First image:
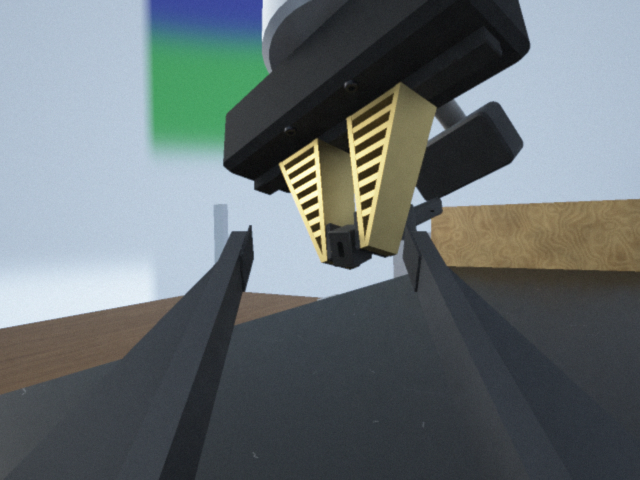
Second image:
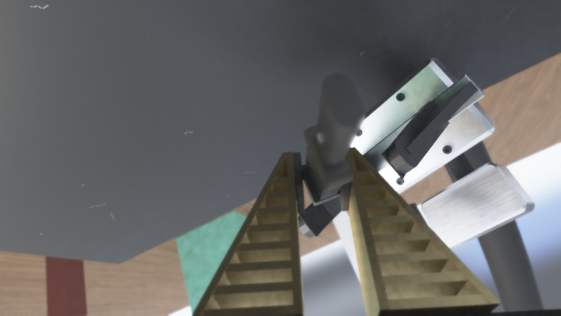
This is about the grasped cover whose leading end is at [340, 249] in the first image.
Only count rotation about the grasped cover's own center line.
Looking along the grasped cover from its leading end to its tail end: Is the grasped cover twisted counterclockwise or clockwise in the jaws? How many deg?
17 deg clockwise
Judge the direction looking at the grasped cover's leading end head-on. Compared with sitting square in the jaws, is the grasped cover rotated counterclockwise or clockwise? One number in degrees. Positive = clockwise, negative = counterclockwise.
17
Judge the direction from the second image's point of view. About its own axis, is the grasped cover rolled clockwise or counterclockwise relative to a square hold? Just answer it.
counterclockwise
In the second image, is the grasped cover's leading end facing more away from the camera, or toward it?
away
